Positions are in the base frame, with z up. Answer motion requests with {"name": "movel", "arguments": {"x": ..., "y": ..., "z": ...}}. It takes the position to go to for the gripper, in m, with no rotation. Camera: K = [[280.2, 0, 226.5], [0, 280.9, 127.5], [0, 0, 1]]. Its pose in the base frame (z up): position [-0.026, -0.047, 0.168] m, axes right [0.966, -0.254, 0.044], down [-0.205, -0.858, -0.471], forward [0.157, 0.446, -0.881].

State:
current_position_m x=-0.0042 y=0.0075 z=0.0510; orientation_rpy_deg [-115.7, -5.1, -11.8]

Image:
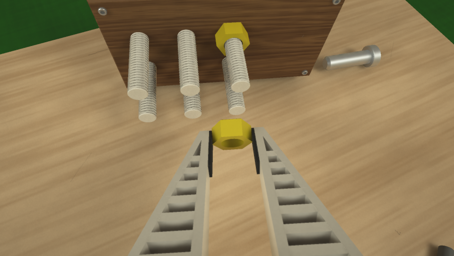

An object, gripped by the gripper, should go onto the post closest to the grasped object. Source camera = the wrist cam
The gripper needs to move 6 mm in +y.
{"name": "movel", "arguments": {"x": -0.0042, "y": 0.0135, "z": 0.0510}}
